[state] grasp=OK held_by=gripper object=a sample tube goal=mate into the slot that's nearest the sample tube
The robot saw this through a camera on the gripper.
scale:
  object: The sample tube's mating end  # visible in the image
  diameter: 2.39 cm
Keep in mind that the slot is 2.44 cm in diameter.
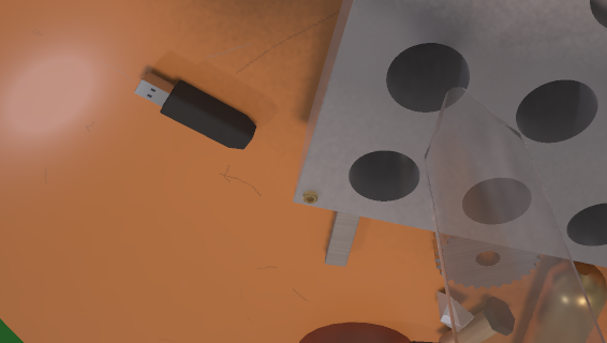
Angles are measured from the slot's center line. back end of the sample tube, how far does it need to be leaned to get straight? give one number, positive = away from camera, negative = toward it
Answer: -8°

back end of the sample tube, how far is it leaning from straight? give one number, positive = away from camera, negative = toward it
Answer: +8°

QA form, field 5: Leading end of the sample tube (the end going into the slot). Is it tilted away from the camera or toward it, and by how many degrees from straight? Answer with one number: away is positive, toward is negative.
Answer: -8°

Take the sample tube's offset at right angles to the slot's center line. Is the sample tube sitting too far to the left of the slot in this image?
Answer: No

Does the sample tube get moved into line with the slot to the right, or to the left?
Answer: left

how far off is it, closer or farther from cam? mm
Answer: closer, 1.5 mm

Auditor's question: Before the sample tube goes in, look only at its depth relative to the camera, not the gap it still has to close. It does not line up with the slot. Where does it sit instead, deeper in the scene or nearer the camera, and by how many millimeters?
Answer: Nearer the camera, 1.5 mm

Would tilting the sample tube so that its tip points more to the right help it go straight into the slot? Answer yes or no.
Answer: yes

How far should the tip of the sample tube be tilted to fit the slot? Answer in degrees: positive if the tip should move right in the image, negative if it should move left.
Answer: +2°

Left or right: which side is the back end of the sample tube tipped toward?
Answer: Right
